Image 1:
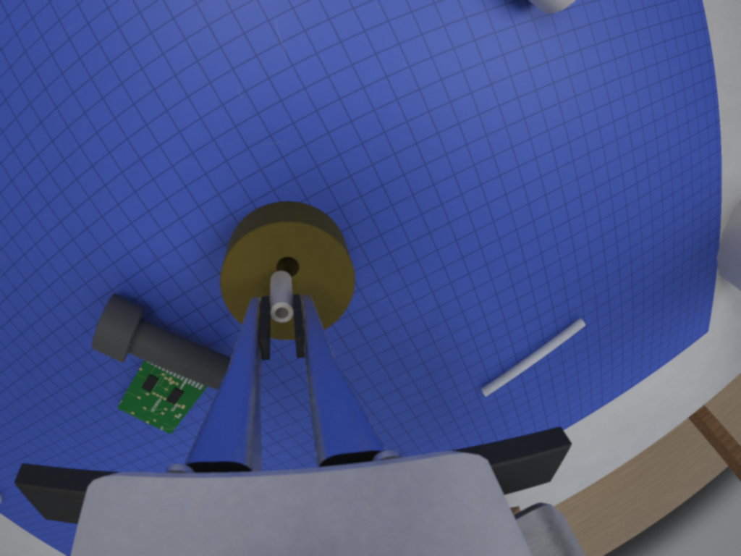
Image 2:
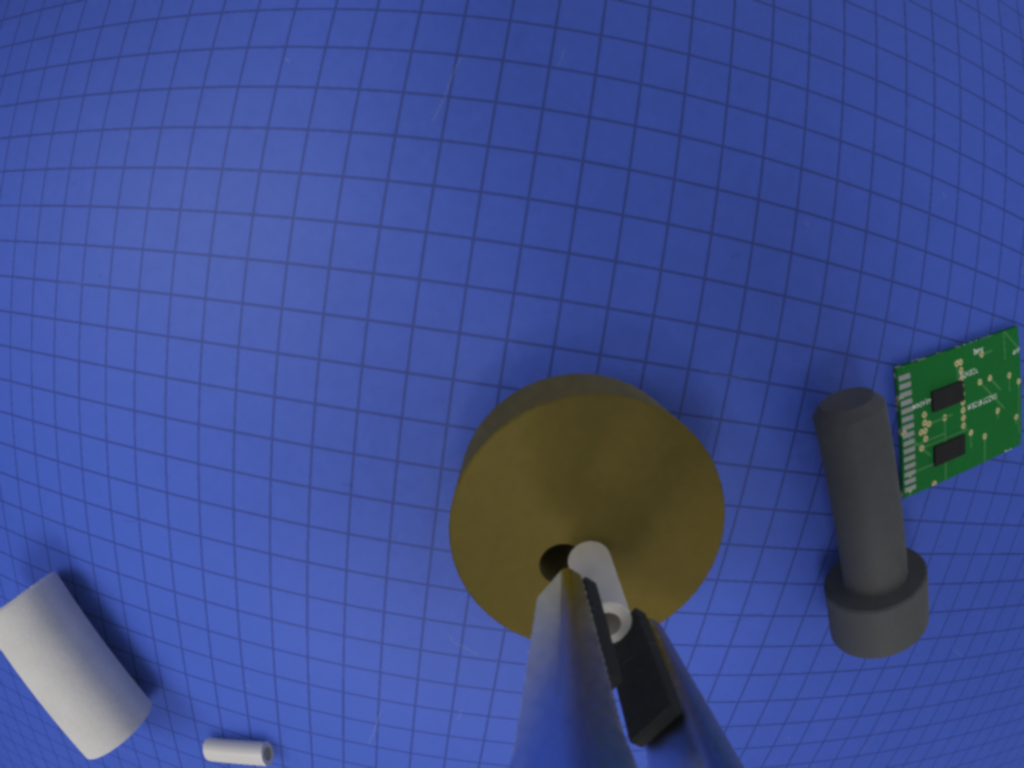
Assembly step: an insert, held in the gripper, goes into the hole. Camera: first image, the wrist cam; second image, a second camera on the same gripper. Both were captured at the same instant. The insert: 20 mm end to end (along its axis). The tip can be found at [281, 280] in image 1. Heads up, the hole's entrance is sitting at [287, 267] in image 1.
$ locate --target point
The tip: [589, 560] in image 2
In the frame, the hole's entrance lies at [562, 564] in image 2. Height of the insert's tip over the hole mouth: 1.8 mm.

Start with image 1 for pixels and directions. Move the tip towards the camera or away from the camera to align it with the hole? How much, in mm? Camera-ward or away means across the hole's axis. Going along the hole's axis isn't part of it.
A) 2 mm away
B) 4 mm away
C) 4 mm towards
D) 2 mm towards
C

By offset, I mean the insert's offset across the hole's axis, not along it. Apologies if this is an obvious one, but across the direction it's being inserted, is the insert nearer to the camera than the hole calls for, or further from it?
further

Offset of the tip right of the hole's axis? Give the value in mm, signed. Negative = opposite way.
-2

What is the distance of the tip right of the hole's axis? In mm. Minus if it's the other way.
-2

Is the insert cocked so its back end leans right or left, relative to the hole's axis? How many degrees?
right, 1°

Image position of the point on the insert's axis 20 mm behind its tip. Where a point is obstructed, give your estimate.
[281, 312]

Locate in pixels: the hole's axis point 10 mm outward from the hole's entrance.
[288, 281]

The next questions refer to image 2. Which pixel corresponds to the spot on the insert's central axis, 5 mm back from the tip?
[593, 574]

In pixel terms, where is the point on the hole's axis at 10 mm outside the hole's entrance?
[567, 593]

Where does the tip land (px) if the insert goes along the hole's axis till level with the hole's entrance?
[588, 555]

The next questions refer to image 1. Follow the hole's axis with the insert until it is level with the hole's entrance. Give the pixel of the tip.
[281, 277]

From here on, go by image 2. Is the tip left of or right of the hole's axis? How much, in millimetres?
right, 5 mm
